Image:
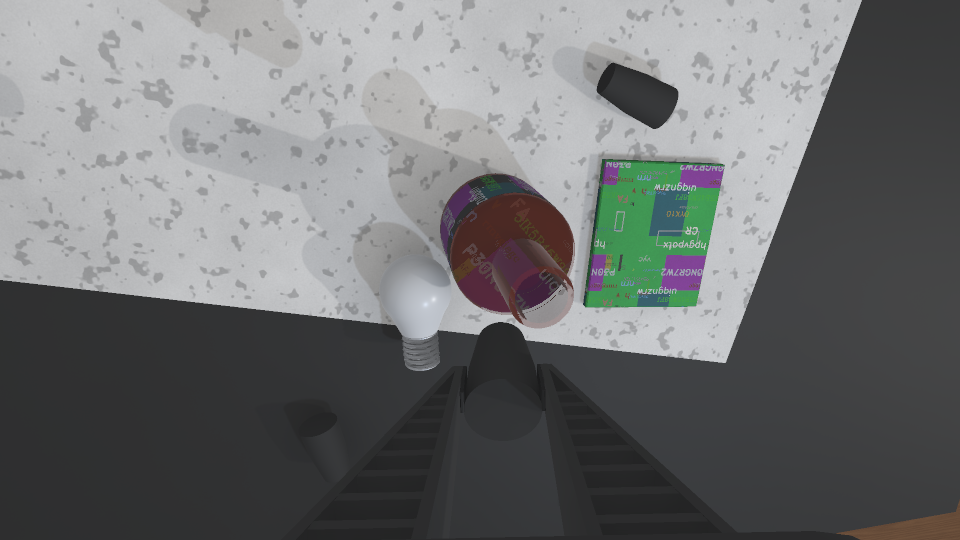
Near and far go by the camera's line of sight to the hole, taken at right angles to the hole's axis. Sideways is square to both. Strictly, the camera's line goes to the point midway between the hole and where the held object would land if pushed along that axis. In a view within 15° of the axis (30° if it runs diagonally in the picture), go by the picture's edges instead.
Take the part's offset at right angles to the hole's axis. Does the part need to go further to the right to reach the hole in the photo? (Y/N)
Y

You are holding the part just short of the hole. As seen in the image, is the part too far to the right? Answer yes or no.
No

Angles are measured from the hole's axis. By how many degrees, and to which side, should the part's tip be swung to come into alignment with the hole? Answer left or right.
12 degrees, left

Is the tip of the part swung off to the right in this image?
Yes.
